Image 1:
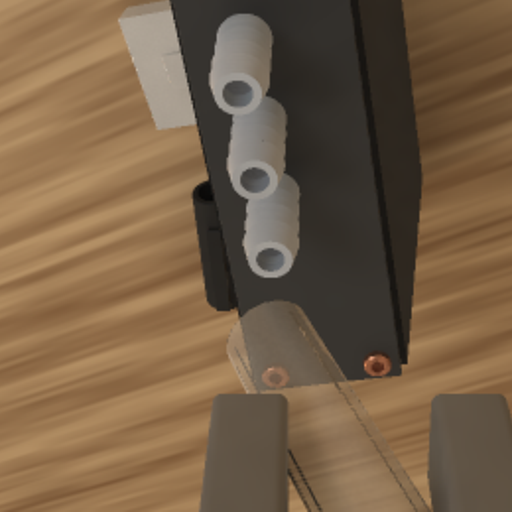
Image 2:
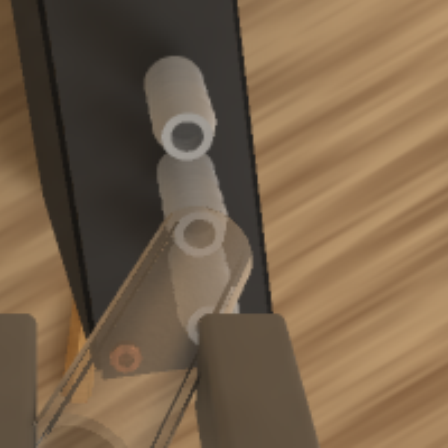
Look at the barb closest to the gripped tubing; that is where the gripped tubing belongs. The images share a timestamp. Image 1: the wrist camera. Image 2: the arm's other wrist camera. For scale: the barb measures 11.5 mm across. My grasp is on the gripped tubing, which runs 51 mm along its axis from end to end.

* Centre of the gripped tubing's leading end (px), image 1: [267, 335]
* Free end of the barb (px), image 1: [270, 259]
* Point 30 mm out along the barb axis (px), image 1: [265, 366]
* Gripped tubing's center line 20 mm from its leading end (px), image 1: [312, 414]
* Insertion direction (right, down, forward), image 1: [0.00, -0.43, 0.90]
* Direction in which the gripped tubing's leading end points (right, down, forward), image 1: [-0.39, -0.39, 0.84]
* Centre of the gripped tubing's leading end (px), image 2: [204, 250]
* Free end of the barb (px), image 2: [187, 136]
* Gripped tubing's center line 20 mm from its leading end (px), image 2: [164, 321]
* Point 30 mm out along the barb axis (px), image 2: [209, 222]
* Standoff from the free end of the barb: 28.5 mm
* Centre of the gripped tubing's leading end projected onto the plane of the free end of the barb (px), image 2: [184, 165]
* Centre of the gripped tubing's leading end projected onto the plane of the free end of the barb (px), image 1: [271, 237]
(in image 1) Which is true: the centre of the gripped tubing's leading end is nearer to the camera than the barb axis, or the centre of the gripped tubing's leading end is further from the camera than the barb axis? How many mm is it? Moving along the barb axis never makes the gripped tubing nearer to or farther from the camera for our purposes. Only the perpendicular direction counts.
5.5 mm nearer
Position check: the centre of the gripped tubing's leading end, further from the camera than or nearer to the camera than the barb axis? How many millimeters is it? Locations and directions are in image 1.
5.5 mm nearer
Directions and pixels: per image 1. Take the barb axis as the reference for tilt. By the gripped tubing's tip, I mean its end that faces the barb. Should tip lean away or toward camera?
toward
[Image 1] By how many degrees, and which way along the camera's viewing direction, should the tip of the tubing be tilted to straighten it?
2° toward the camera
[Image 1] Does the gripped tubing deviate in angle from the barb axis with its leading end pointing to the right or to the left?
Left
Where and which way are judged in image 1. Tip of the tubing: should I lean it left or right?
Right.
